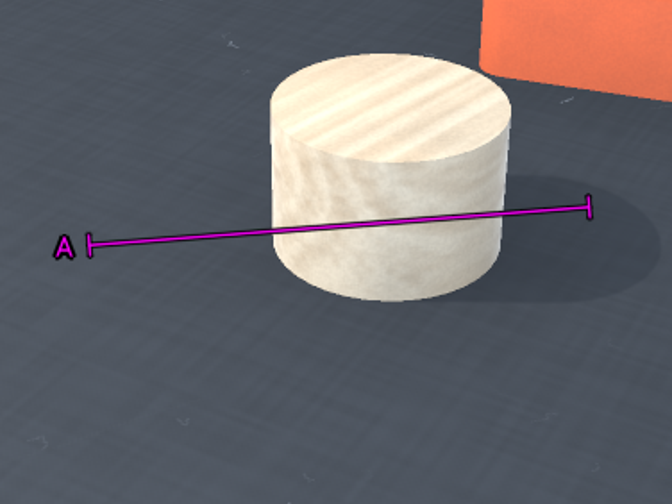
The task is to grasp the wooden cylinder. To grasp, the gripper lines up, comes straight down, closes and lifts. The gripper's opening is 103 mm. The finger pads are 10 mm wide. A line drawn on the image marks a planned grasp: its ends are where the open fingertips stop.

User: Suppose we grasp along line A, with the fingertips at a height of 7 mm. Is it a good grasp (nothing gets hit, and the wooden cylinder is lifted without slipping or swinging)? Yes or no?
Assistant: Yes
